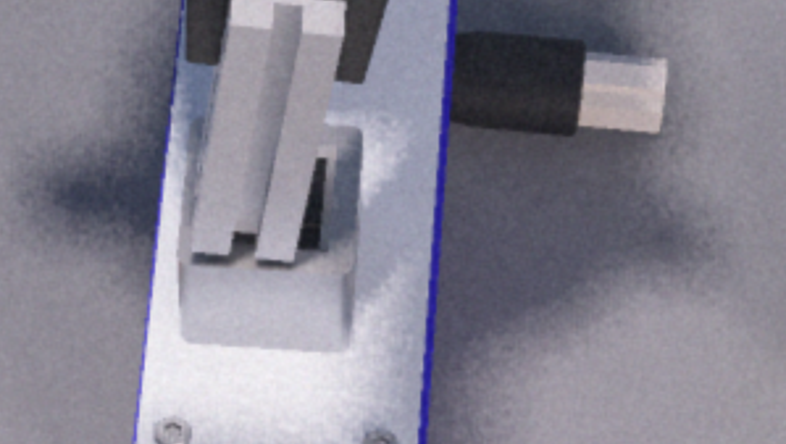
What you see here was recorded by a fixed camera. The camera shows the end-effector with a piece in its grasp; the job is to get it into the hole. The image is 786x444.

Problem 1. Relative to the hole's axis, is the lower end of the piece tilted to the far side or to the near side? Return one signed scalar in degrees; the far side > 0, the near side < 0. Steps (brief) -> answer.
Lower end at (244, 213)
50 mm back along its center line: (283, 14)
If it were straight, that would be at (240, 13)
The difference has a component of 0.5 px to the near side
At about 6.19 px/mm, that's 0.5 / 6.19 = 0.1 mm
Its back end leans asin(0.1 / 50) = 0° that way
So: 0

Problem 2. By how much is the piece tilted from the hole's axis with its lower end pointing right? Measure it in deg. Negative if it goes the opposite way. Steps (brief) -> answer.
Lower end at (244, 213)
50 mm back along its center line: (283, 14)
If it were straight, that would be at (240, 13)
The difference has a component of 43.1 px right
At about 7.46 px/mm, that's 43.1 / 7.46 = 5.8 mm
Its back end leans asin(5.8 / 50) = 7° that way, so its lower end points left
So: -7

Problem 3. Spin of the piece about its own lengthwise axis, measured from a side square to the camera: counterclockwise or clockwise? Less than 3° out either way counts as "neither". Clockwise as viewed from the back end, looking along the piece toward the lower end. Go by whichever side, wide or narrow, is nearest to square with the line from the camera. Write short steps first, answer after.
Across its lower end, its midline runs from (194, 207) to (295, 218)
Square to the camera, that would run from (194, 203) to (294, 222)
So it's rolled about 6° counterclockwise
So: counterclockwise

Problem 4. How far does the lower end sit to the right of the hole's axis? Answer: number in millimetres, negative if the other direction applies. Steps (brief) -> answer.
Lower end at (244, 213), hole at (270, 194)
Gap along the axis ≈ 3.1 mm
Pushed straight in, it lands at (245, 224)
Its miss has a component of 25.8 px left
Scale that way ≈ 6.75 px/mm
Offset = 25.8 / 6.75 = 3.8 mm
So: -3.8

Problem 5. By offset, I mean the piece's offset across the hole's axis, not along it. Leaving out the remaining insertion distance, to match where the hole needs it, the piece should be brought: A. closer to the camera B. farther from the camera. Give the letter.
B

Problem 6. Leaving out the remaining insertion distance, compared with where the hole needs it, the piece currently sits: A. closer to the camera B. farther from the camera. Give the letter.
A

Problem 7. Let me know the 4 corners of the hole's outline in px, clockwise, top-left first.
(222, 146), (327, 153), (319, 243), (213, 236)

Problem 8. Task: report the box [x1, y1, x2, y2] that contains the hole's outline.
[213, 146, 327, 243]

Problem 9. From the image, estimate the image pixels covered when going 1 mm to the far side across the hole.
5.7

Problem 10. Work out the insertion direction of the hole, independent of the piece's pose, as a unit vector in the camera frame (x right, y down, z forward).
[0.03, 0.42, 0.91]

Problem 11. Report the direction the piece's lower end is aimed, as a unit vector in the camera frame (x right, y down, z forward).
[-0.09, 0.42, 0.91]

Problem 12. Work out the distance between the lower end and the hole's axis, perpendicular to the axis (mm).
6.3 mm
